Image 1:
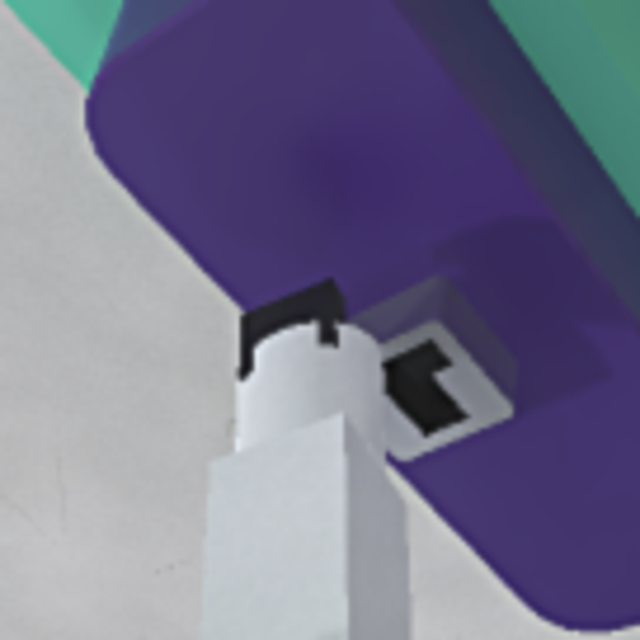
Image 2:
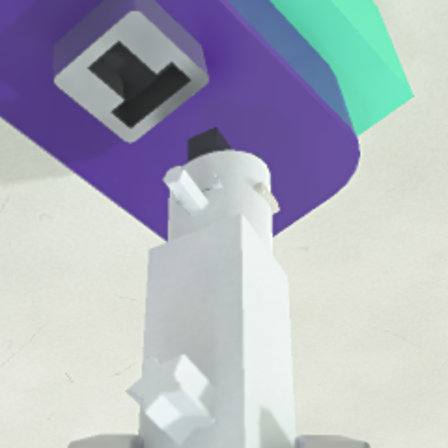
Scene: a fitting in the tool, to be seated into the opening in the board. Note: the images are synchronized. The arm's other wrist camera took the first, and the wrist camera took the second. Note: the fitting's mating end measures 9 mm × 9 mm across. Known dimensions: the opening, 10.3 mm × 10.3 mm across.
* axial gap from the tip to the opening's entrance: 3.5 mm
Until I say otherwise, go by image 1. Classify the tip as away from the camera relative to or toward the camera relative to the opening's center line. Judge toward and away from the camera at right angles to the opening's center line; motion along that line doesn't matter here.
toward
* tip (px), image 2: (219, 155)
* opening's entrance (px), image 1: (417, 394)
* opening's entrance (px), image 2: (132, 80)
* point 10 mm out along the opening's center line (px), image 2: (140, 132)
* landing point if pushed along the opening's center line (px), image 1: (315, 302)
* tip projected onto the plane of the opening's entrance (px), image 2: (215, 138)
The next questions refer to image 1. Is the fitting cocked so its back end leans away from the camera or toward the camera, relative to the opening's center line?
toward
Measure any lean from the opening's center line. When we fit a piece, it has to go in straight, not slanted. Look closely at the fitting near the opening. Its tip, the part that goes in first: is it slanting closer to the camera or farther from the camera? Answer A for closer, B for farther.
B
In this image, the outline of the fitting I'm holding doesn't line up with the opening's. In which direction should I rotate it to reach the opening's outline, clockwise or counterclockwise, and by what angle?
Counterclockwise, 11°.
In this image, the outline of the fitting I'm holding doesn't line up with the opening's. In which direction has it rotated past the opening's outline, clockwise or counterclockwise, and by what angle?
Clockwise, 11°.
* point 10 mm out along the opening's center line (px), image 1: (406, 471)
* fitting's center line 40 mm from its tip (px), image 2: (218, 411)
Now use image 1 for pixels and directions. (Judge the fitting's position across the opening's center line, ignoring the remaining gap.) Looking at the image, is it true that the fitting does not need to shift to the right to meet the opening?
No
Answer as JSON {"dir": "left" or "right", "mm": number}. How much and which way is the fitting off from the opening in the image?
{"dir": "left", "mm": 10.9}
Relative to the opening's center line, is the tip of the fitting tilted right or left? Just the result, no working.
left
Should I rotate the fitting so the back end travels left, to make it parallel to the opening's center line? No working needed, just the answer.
yes
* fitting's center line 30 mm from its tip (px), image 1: (309, 589)
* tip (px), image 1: (309, 328)
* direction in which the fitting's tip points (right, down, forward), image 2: [0.01, -0.80, 0.59]
